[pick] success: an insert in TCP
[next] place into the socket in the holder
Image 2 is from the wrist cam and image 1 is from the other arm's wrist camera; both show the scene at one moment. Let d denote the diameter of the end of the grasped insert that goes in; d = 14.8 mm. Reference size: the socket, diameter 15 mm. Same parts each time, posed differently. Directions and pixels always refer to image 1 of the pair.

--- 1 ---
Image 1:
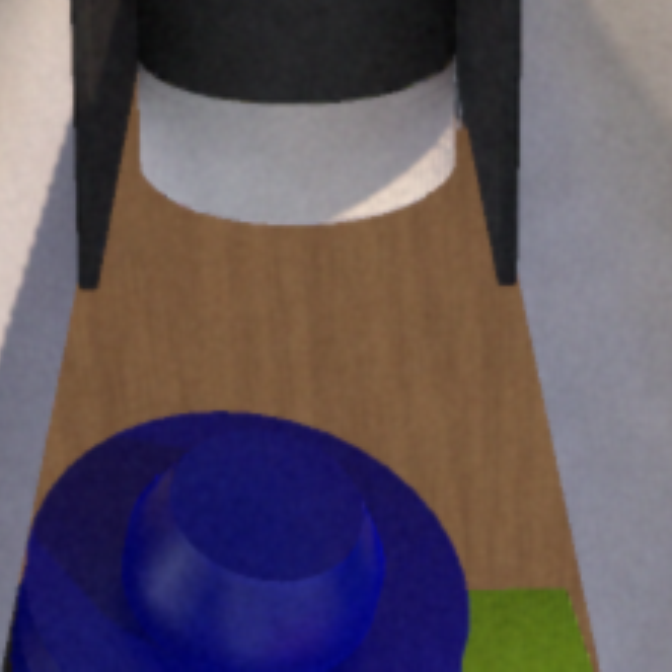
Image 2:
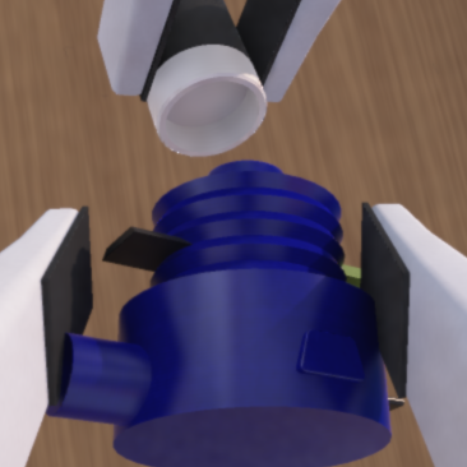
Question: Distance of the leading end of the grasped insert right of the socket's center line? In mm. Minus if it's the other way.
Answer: -2.0

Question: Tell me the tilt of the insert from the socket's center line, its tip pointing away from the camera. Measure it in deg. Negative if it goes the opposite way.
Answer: -16

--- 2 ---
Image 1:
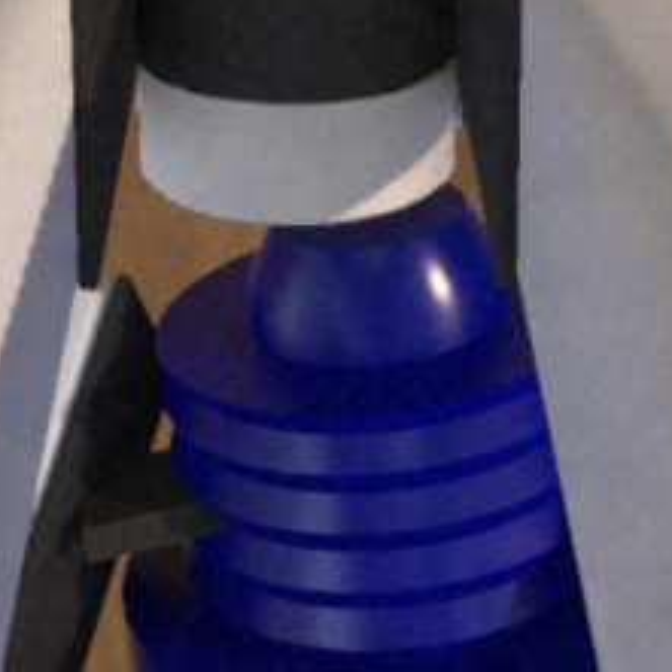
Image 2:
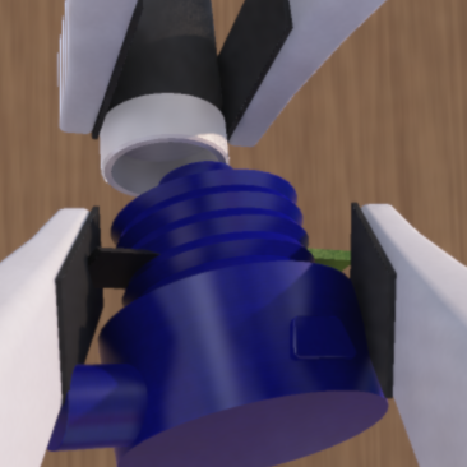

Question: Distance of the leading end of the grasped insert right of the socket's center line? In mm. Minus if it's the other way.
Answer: 3.9

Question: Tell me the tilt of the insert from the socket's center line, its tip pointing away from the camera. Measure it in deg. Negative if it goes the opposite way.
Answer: 2

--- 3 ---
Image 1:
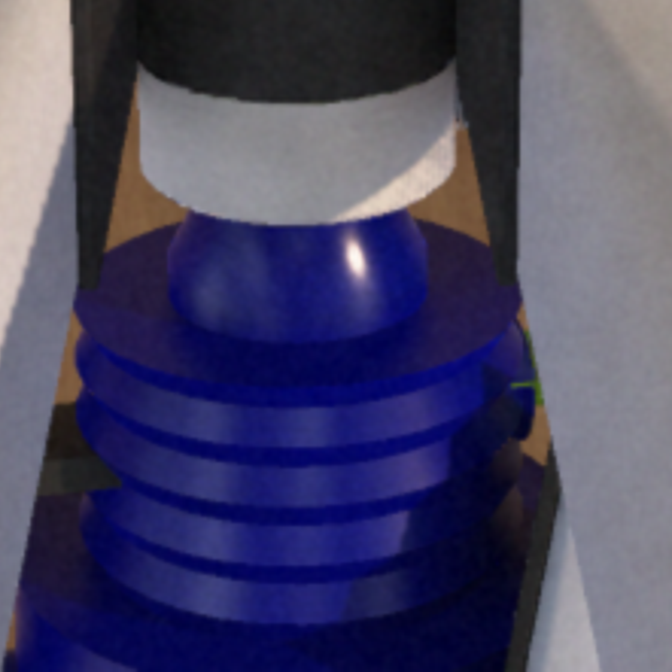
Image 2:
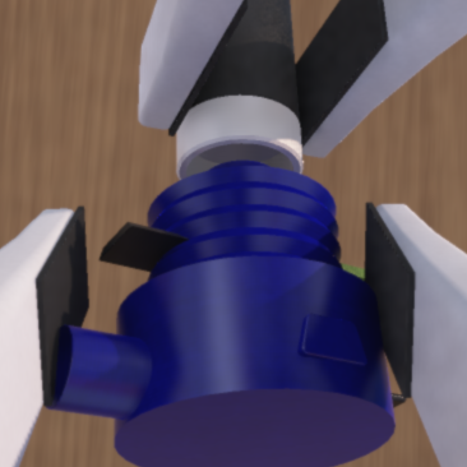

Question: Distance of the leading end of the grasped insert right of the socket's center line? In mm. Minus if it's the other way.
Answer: -0.1

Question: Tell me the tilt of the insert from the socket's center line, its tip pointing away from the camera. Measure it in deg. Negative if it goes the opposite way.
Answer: 2

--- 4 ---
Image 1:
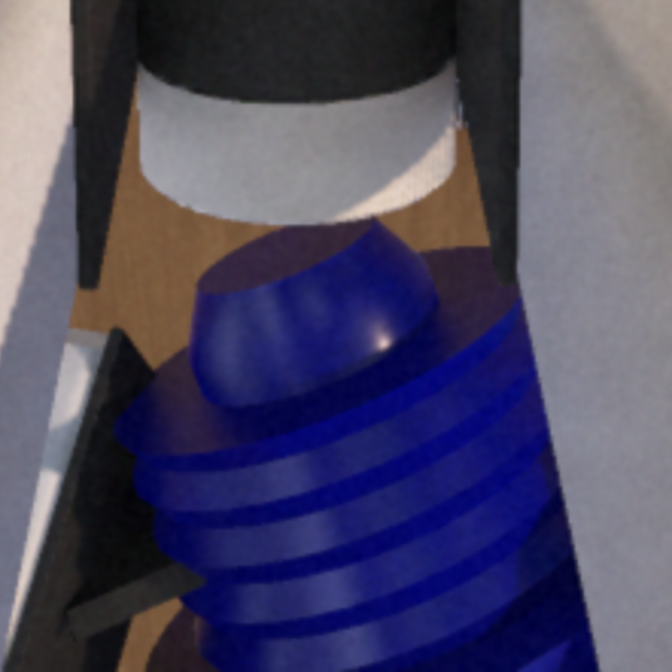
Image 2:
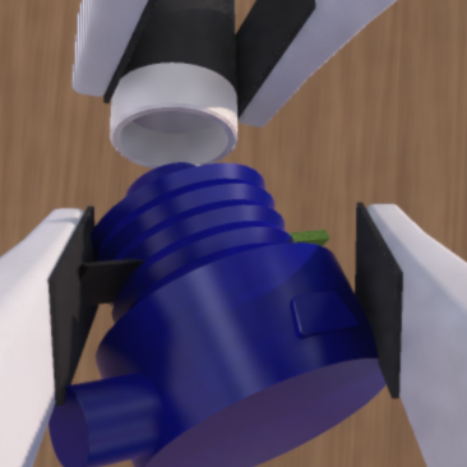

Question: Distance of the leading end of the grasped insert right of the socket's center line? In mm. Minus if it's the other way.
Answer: -0.8

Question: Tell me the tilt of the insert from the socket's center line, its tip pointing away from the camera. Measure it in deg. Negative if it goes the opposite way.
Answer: 9
